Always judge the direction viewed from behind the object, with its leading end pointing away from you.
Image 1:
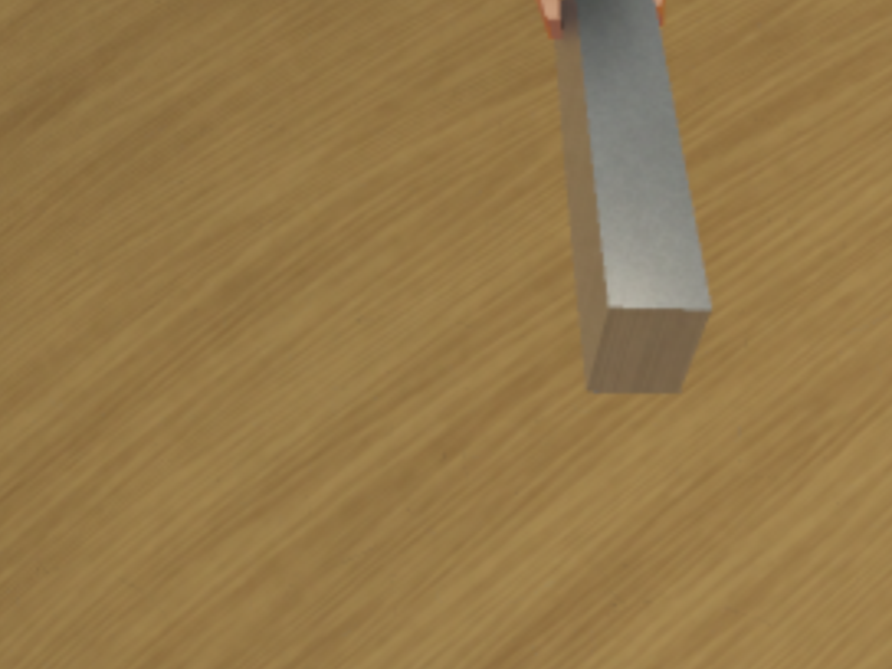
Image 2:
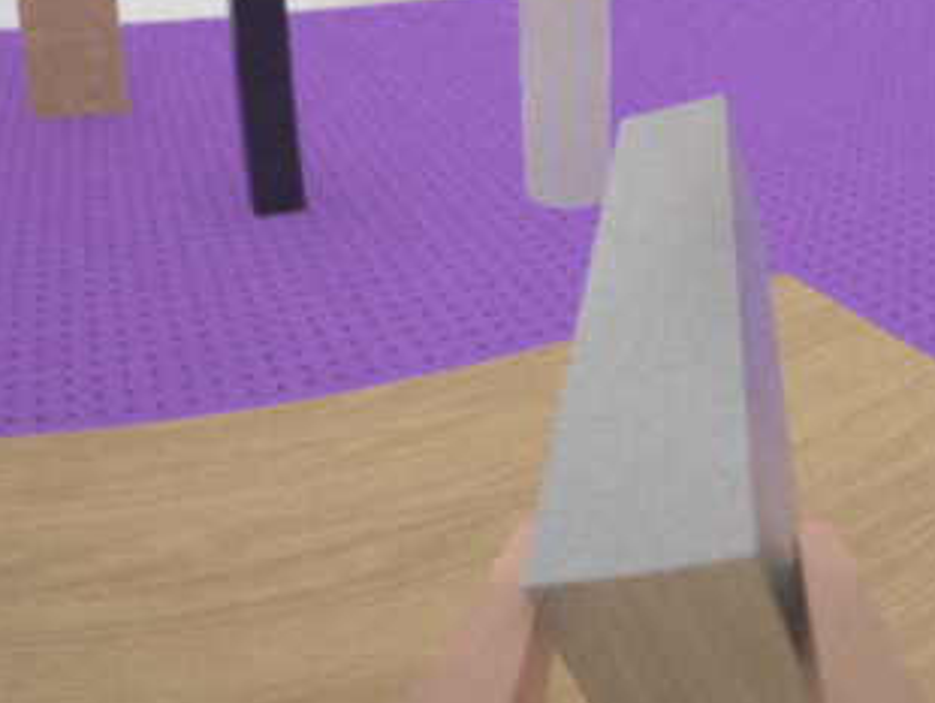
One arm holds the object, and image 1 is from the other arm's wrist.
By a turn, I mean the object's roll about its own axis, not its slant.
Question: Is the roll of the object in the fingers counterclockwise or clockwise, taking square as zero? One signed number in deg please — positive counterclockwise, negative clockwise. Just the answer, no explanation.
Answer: 15
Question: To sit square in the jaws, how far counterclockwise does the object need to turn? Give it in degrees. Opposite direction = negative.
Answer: -15
